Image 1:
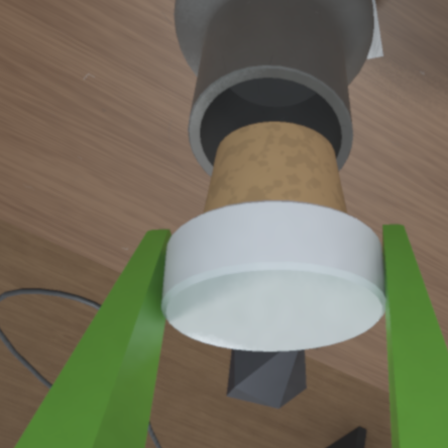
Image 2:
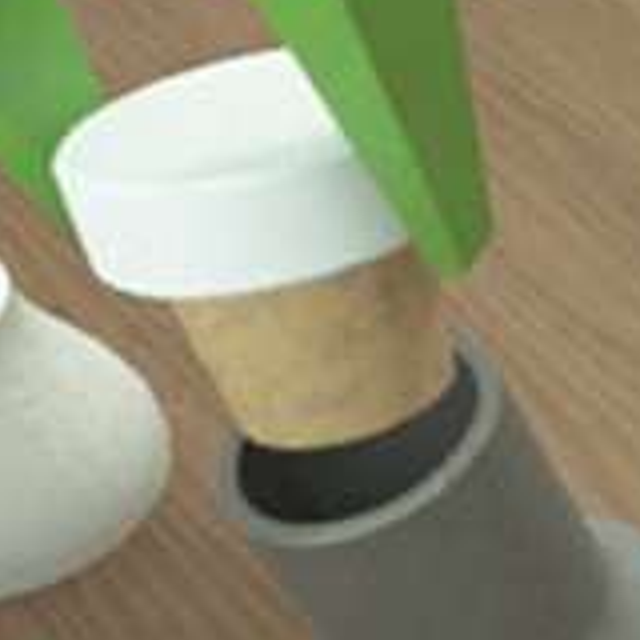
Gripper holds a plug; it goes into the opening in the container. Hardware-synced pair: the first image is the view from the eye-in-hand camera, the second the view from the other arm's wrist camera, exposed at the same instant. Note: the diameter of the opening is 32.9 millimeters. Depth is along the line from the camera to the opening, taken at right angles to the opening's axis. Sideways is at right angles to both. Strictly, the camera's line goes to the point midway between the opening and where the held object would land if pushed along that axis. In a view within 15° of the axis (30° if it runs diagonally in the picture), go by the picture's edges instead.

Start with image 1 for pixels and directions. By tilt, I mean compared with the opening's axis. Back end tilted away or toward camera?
away
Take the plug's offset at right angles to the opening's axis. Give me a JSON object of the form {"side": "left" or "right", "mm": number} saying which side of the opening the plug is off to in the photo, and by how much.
{"side": "right", "mm": 1.2}
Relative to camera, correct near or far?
Near
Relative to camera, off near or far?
Far
